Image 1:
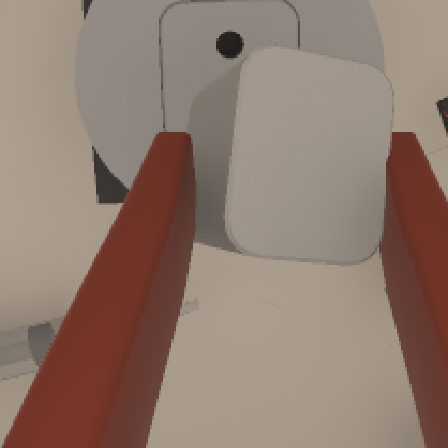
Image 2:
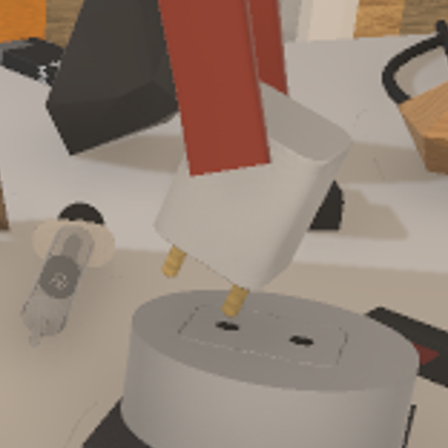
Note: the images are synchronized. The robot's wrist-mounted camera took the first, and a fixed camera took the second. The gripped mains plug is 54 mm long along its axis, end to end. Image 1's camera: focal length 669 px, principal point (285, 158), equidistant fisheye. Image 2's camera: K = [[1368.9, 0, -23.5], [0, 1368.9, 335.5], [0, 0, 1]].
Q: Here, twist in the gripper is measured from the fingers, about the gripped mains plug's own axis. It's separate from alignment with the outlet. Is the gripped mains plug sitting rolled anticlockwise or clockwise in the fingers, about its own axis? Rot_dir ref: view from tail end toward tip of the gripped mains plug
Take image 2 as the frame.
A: clockwise
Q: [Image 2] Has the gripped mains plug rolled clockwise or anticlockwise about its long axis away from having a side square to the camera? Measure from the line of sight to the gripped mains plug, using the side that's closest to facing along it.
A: clockwise
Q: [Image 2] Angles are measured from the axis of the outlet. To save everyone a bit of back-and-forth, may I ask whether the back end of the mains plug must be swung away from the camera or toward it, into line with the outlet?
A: Away
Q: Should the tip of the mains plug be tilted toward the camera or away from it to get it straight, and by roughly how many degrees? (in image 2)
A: Toward the camera, 15°
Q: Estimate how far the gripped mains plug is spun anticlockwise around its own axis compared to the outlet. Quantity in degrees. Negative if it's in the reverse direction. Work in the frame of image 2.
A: -12
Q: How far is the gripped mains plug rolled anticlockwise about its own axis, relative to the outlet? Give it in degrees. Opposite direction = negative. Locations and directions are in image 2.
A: -12
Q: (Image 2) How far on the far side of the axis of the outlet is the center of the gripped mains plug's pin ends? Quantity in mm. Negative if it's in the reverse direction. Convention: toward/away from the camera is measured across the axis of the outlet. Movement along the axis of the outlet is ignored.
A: 5.5
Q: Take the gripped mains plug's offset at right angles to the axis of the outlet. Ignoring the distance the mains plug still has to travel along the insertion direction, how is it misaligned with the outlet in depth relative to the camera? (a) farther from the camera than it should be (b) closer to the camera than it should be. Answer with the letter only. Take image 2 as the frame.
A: a
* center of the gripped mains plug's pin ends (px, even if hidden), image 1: (225, 173)
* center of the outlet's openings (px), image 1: (231, 86)
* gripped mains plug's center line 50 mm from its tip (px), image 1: (306, 157)
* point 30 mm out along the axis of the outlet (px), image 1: (243, 109)
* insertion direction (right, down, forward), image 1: [-0.15, -0.25, 0.96]
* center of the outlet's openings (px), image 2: (264, 333)
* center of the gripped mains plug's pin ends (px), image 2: (198, 293)
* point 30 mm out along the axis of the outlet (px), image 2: (282, 220)
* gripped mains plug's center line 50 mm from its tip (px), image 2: (276, 131)
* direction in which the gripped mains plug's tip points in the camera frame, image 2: [-0.27, 0.75, 0.60]
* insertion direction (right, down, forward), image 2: [-0.08, 0.93, 0.35]
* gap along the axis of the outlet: 6.5 mm
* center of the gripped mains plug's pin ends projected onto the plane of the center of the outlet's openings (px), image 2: (195, 316)
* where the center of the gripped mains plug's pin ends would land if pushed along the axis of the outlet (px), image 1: (223, 165)
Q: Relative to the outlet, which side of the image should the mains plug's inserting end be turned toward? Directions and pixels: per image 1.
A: Right
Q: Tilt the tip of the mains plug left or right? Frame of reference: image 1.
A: Right
